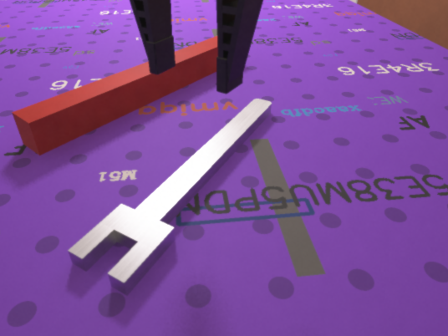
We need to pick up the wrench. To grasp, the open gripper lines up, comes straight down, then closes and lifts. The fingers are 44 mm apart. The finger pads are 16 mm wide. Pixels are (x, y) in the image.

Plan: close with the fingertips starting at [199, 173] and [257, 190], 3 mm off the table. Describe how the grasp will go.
A finger hits the wrench on the way in.
